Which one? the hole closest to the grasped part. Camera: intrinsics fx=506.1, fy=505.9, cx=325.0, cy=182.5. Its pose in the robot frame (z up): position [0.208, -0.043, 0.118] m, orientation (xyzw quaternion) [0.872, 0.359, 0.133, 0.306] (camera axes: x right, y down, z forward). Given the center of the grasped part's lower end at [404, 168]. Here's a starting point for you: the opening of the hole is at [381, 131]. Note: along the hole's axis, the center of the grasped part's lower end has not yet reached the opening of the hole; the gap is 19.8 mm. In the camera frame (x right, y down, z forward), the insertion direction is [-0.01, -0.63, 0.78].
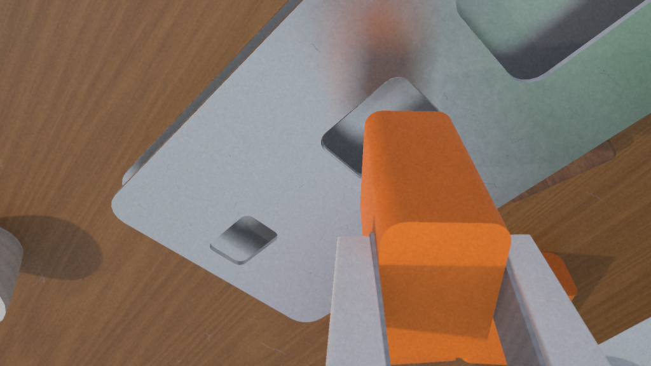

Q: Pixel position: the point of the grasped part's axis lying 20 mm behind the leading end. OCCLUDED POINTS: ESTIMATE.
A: [416, 216]

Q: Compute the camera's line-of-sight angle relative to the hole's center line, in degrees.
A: 34

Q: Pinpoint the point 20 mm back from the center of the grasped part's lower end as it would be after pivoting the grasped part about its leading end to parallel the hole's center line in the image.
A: [417, 228]

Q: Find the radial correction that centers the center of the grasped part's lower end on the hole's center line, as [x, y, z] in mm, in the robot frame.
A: [-0.2, -4.2, 0.0]

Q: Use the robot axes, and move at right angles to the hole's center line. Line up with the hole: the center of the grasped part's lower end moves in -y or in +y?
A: -y

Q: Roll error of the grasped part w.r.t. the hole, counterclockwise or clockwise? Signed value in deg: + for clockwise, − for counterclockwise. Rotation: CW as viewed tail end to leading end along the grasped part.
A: -44

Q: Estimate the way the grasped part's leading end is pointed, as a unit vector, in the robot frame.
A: [0.12, -0.09, -0.99]

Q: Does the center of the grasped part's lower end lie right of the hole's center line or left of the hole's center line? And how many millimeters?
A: 3.7 mm right

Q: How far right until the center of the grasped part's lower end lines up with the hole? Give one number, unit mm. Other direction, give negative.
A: -3.7

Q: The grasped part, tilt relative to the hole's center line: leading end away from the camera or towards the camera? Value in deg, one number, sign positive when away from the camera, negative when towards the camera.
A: +9

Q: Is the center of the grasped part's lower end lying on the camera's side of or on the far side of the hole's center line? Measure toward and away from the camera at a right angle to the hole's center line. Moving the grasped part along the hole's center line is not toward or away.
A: Camera's side

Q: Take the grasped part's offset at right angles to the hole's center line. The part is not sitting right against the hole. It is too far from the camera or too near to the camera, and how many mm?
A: Too near to the camera, by 2.0 mm.

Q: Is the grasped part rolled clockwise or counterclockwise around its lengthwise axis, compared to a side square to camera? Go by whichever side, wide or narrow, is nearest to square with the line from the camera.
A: Clockwise
